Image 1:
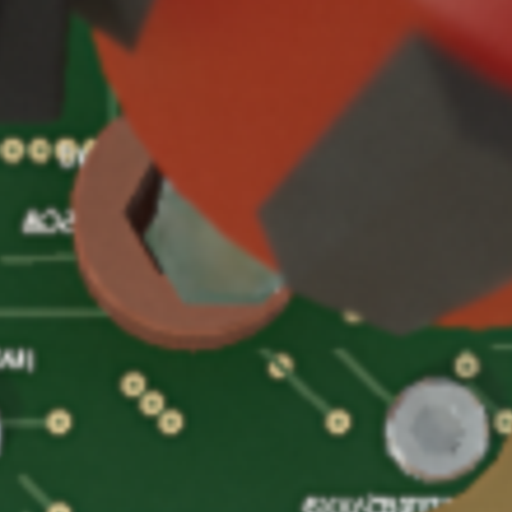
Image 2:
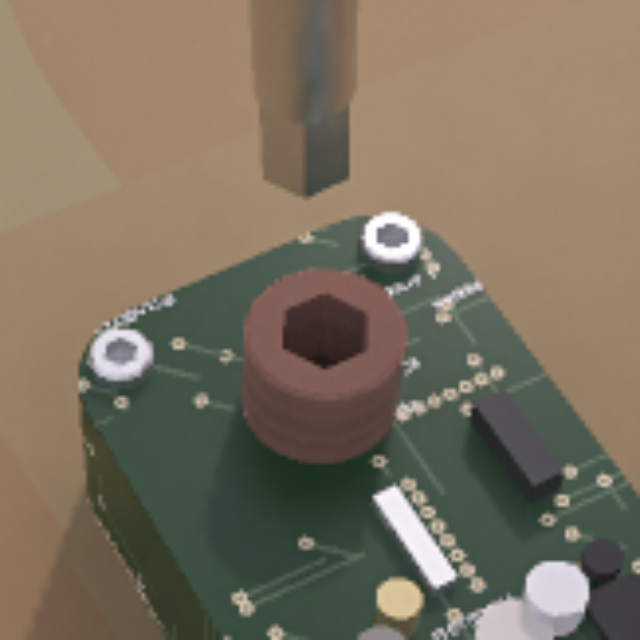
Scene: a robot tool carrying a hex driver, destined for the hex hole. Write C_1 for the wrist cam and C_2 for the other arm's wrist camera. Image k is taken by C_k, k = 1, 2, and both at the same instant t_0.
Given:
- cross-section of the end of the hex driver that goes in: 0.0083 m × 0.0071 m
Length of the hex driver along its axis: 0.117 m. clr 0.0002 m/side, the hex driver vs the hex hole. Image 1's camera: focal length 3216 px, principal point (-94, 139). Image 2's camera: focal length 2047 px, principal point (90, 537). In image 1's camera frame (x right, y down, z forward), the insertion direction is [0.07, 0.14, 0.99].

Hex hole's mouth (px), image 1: (195, 211)
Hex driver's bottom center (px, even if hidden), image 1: (220, 238)
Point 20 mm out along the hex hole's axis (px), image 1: (204, 166)
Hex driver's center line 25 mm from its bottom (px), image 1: (273, 175)
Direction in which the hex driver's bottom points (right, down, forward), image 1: [0.00, 0.15, 0.99]
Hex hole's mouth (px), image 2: (325, 330)
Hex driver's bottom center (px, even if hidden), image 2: (306, 163)
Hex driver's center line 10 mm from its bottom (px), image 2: (304, 83)
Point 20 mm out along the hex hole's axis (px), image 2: (337, 187)
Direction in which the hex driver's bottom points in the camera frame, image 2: [0.10, 0.48, 0.87]
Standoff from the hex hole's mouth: 19.5 mm
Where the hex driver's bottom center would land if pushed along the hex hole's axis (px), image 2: (296, 304)
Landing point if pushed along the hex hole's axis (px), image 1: (210, 275)
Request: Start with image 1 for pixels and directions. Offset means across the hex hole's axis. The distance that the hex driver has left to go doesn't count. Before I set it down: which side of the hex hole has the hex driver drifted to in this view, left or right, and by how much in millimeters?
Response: Right, 0.8 millimeters
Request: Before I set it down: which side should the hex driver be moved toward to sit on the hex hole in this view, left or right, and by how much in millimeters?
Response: Left, 0.8 millimeters
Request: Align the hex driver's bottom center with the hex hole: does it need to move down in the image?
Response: No
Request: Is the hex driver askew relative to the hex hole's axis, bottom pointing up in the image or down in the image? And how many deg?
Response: 0 degrees
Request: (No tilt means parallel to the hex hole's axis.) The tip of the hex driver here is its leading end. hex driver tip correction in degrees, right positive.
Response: 4
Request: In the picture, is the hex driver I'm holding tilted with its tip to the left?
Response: Yes
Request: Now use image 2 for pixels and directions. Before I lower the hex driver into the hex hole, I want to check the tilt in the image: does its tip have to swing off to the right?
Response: No
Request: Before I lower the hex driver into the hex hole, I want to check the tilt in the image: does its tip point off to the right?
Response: Yes
